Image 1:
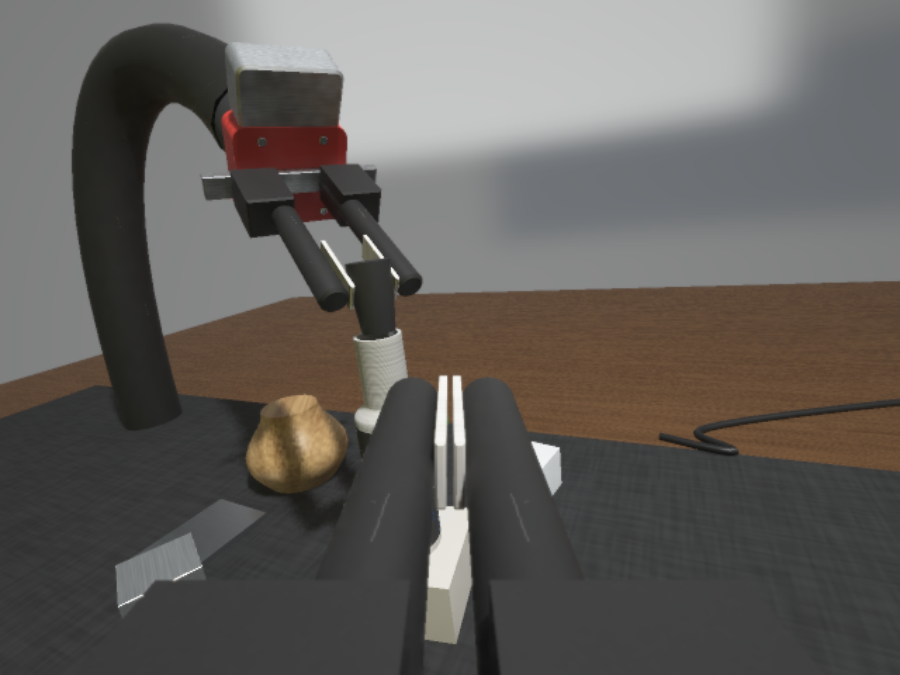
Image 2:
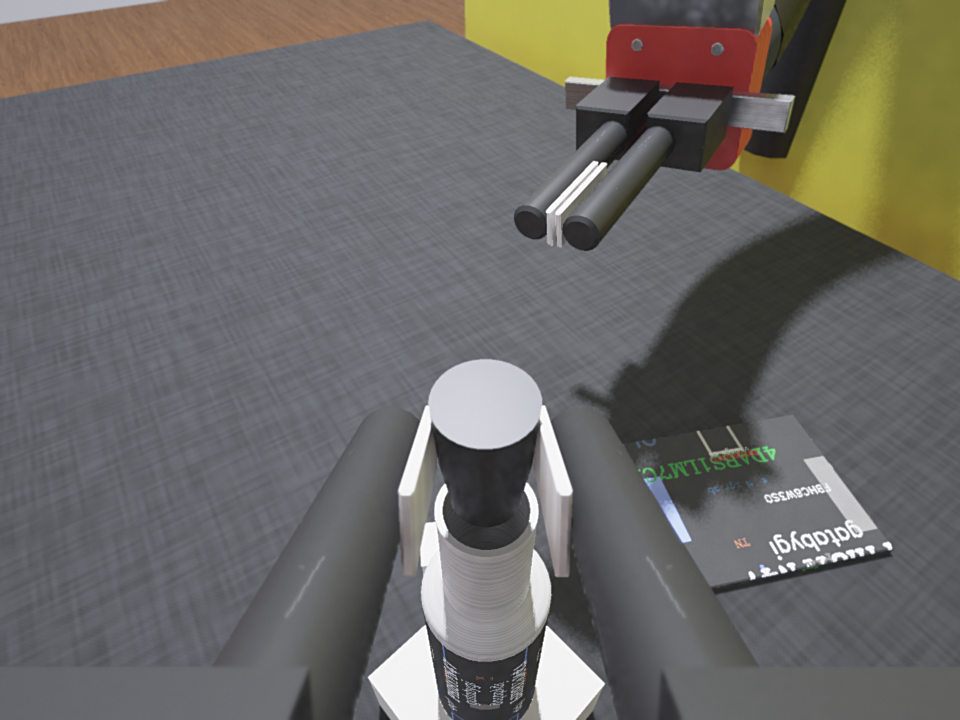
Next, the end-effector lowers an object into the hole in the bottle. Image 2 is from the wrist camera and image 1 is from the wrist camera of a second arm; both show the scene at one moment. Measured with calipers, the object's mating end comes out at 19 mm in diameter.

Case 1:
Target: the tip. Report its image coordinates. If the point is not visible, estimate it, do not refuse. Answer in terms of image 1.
x=379, y=331
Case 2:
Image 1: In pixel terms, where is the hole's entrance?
x=377, y=334
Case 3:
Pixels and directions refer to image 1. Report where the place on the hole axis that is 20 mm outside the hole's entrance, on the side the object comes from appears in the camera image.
x=370, y=292
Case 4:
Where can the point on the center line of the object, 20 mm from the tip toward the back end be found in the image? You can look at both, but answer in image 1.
x=371, y=288
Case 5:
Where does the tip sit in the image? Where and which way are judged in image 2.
x=485, y=494
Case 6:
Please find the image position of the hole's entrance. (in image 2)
x=486, y=508
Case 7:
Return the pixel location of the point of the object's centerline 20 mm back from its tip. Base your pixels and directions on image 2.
x=485, y=441
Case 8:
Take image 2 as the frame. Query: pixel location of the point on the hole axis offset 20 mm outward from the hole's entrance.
x=486, y=453
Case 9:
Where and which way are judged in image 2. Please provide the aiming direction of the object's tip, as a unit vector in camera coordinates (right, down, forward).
[0.00, 0.68, 0.73]
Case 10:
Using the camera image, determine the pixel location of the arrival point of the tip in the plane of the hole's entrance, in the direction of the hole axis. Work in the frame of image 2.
x=485, y=498
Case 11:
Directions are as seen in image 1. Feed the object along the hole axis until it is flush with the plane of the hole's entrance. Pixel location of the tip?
x=379, y=335
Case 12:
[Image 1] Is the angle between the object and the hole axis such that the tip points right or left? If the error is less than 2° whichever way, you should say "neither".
neither
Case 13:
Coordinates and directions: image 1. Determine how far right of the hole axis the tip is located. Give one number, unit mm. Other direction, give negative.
1
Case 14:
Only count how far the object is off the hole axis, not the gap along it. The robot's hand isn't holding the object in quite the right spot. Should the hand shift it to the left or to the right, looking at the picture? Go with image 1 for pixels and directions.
It should shift it to the left.
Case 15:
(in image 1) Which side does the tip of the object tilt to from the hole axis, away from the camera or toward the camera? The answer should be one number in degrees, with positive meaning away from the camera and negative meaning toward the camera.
-3
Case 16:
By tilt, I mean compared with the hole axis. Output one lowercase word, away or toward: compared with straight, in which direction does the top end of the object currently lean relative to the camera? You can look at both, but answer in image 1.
away
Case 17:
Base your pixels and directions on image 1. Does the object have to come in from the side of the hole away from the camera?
No
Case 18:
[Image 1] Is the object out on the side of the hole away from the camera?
No
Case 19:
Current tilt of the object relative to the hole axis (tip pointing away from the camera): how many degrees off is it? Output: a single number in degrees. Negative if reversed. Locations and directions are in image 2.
3
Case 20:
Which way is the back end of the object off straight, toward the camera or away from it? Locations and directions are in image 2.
Toward the camera, by 3°.
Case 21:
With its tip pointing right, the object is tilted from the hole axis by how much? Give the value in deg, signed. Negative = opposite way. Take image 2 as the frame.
0
